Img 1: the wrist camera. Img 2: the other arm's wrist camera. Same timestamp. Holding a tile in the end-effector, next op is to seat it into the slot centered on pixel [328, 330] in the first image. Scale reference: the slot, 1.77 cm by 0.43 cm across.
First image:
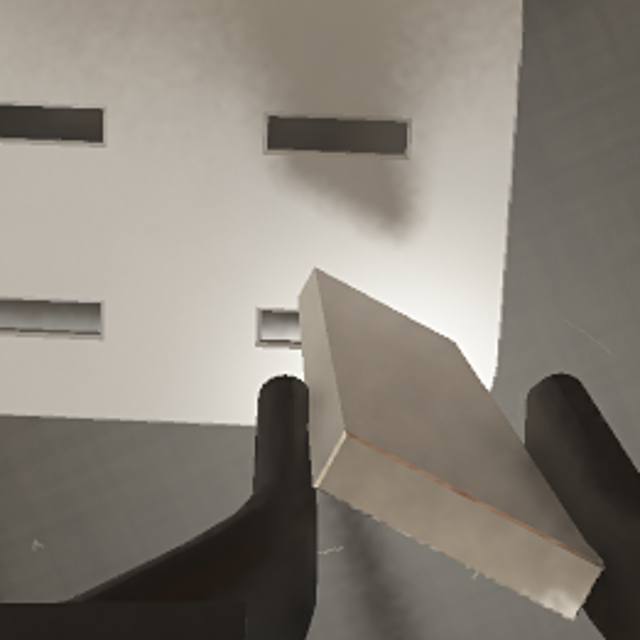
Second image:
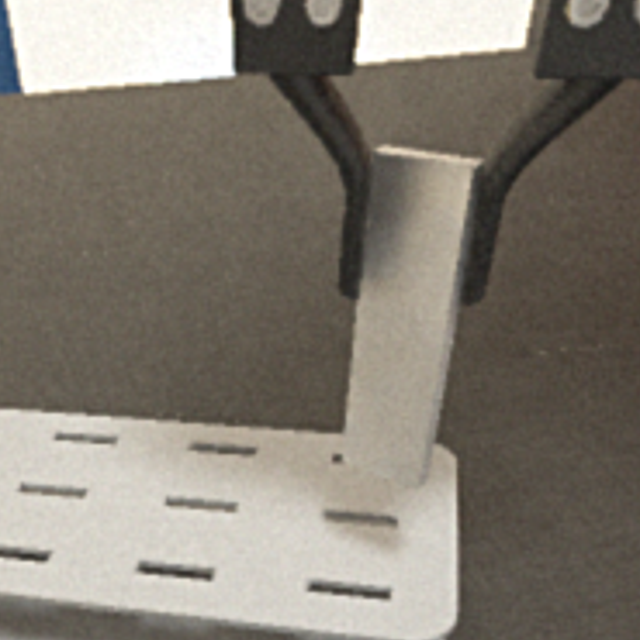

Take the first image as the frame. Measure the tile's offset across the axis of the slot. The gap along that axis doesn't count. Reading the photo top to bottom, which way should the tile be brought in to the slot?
Toward the bottom
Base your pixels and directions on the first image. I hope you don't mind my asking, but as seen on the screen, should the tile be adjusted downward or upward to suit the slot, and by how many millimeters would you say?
Downward, 7.9 mm
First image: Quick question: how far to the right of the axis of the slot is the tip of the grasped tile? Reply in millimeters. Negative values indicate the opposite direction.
4.8
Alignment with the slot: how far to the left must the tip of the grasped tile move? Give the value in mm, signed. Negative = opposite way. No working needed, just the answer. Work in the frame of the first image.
4.8
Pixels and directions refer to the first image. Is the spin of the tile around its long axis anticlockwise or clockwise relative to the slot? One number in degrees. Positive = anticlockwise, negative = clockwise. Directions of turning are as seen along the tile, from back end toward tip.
-26
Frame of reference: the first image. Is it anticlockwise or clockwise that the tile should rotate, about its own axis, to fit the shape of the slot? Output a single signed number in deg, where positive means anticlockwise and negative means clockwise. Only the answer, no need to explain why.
26
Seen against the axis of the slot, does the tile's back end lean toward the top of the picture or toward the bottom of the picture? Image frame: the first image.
up
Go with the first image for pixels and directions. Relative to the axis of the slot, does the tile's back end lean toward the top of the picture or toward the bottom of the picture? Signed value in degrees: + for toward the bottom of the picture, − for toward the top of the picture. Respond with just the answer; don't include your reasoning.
-3
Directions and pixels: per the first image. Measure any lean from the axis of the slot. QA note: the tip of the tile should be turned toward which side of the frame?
Right
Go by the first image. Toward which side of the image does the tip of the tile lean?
Left
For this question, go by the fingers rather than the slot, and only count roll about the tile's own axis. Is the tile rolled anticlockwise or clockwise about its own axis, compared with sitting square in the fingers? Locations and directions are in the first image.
clockwise
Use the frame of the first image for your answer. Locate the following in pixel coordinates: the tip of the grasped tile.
(376, 319)
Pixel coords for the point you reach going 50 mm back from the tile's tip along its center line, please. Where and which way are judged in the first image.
(441, 481)
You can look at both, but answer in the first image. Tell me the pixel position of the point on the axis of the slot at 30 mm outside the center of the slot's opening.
(331, 406)
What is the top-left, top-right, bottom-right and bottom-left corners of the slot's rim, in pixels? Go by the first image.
(260, 311), (397, 317), (395, 349), (259, 343)
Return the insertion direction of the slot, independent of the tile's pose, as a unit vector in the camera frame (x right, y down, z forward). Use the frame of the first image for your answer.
[0.02, -0.16, 0.99]
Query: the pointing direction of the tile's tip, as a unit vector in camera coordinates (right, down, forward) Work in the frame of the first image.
[-0.01, -0.11, 0.99]
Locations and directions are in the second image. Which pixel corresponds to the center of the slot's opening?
(349, 587)
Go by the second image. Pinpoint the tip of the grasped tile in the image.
(383, 472)
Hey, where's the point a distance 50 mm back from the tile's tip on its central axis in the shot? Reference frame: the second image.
(420, 208)
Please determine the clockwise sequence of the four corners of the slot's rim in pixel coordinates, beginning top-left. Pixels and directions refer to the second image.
(309, 576), (392, 585), (391, 599), (307, 590)
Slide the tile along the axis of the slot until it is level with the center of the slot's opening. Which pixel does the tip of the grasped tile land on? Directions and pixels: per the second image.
(374, 565)
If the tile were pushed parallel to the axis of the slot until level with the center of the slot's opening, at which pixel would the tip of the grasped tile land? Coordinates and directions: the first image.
(366, 270)
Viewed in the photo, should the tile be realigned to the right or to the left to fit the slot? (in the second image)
Left
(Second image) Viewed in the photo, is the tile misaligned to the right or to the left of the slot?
Right
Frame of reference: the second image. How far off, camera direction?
8.0 mm too far from the camera.
